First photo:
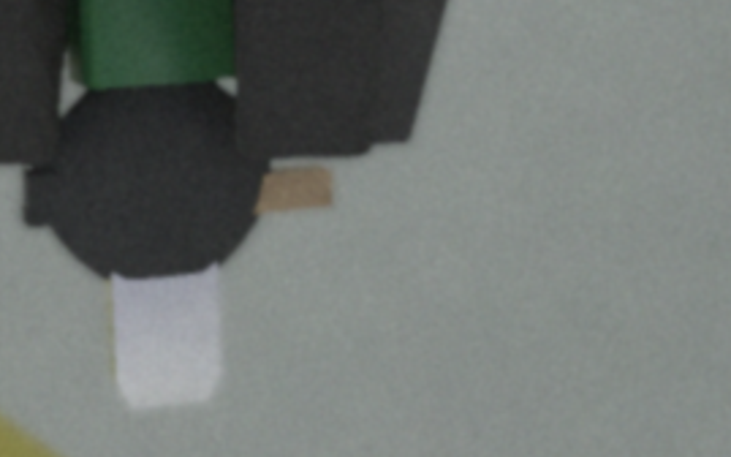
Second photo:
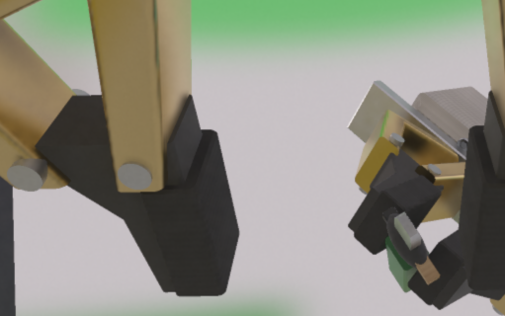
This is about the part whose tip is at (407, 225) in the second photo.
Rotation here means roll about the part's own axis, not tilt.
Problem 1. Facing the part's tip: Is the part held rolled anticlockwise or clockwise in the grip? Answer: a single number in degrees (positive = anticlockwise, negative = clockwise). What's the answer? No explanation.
-14
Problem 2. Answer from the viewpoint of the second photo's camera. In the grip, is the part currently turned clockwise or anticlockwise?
Clockwise
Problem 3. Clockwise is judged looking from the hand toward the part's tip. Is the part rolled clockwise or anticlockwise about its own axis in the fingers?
Anticlockwise
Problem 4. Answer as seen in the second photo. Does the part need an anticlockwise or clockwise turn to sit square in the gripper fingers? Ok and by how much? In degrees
Anticlockwise, 14 degrees
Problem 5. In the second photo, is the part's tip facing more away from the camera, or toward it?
Toward
